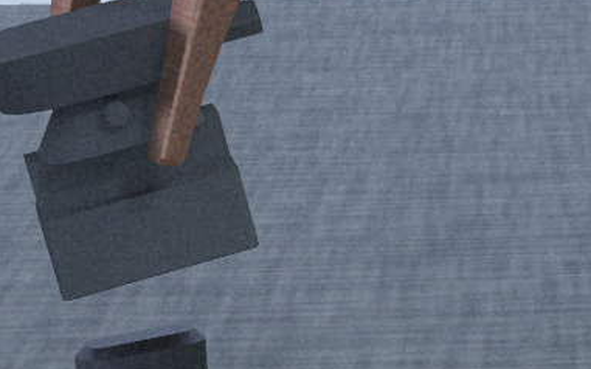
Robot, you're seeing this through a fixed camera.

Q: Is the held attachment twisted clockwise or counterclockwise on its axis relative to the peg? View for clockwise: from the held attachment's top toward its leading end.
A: Clockwise

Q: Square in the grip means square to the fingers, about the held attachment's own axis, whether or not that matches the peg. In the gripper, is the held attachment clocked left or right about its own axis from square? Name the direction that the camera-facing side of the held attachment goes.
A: Left

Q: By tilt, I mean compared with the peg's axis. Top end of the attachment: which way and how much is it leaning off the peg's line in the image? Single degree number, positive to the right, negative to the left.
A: -12°

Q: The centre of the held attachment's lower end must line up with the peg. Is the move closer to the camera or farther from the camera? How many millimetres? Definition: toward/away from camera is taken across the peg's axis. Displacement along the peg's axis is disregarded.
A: 1 mm farther

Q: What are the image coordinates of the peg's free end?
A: [139, 335]

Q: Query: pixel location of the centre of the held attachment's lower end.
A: [157, 262]

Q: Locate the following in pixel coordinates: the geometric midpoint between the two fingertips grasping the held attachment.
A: [108, 135]

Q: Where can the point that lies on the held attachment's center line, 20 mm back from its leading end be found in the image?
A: [128, 161]

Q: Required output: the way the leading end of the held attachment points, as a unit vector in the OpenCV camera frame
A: [0.22, 0.94, 0.26]

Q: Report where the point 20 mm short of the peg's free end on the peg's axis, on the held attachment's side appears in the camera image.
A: [133, 233]

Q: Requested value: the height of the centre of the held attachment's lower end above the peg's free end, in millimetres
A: 14

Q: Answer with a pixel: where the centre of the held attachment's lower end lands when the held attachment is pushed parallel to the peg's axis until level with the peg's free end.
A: [162, 335]
